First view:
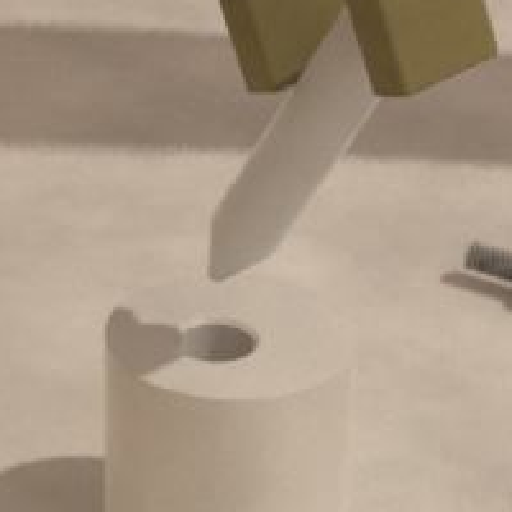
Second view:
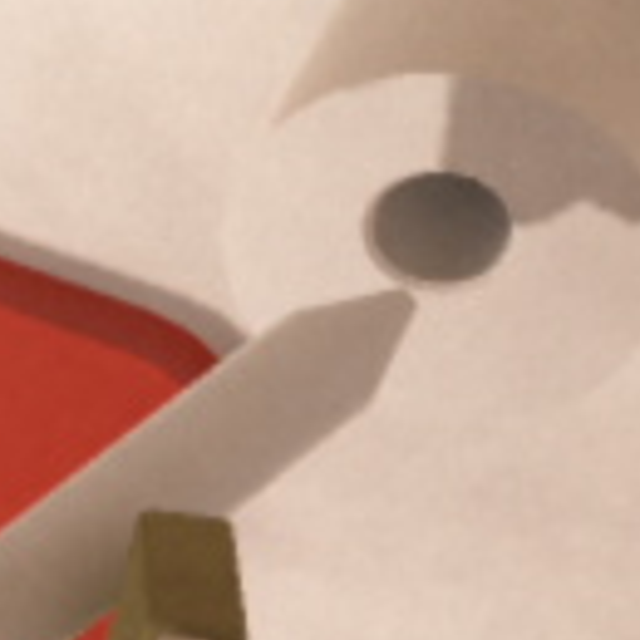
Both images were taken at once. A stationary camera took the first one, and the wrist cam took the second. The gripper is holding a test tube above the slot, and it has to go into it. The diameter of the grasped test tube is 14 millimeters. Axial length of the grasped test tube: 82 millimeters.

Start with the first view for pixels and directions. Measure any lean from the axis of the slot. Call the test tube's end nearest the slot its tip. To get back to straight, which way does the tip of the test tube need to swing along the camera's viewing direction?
Toward the camera
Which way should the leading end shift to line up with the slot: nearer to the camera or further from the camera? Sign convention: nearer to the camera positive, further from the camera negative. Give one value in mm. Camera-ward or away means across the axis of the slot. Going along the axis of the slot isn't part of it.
-0.7
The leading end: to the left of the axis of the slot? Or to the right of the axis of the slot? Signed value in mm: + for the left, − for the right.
0.3
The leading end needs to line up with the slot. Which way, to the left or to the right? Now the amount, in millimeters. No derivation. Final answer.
right, 0.3 mm
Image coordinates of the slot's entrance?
[215, 339]
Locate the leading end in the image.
[215, 275]
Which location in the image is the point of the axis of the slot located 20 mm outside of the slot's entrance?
[218, 248]
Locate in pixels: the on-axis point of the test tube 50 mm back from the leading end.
[338, 89]
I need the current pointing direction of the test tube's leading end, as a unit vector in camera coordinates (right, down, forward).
[-0.48, 0.65, 0.60]
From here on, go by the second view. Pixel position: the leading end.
[405, 300]
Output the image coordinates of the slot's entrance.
[438, 233]
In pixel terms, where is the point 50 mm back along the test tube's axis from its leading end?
[72, 556]
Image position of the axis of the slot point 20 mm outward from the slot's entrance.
[394, 335]
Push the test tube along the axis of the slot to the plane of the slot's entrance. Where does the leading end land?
[436, 227]
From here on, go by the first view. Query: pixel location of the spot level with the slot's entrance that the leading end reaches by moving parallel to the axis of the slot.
[213, 341]
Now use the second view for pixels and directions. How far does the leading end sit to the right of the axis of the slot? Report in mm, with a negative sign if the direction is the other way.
-0.4
